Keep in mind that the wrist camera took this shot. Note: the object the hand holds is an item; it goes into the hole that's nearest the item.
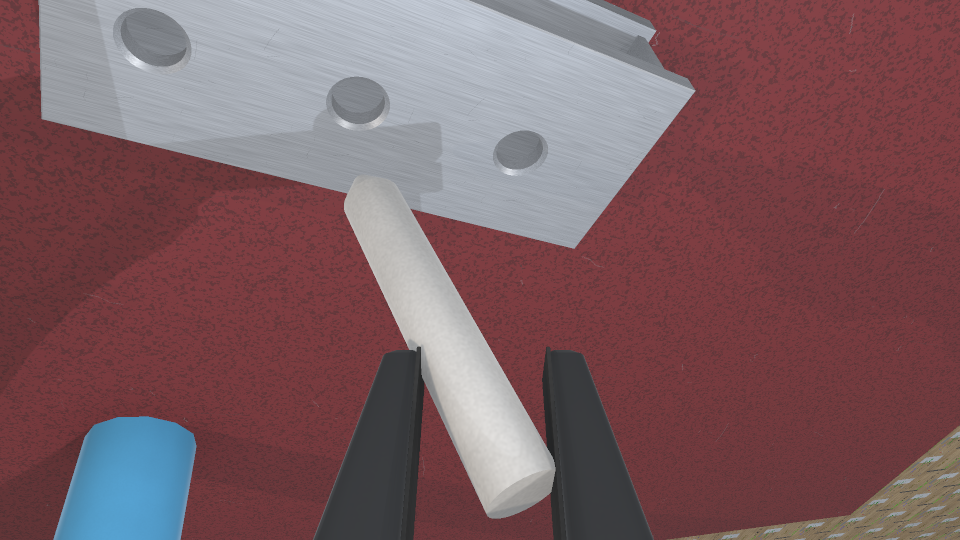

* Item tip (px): [361, 181]
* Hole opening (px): [358, 104]
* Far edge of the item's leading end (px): [361, 187]
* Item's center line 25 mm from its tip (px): [396, 247]
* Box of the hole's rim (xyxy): [331, 81, 385, 126]
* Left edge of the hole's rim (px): [331, 103]
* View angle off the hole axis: 33°
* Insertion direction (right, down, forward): [-0.14, -0.74, 0.66]
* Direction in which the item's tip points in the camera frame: [-0.42, -0.67, 0.61]
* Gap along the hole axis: 28.2 mm
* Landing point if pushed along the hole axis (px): [360, 114]
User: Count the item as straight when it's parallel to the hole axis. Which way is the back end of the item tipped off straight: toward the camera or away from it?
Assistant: The back end is tipped toward the camera.
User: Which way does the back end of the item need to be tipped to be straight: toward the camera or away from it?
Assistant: The back end needs to be tipped away from the camera.
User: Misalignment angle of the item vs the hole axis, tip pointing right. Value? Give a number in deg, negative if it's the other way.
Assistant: -17
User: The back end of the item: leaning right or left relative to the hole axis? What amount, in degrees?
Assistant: 17° right
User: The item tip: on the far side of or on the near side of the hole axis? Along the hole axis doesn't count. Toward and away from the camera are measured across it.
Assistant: Far side
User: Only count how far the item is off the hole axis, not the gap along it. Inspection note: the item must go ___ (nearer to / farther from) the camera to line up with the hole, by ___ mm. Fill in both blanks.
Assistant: Nearer to, 3.2 mm
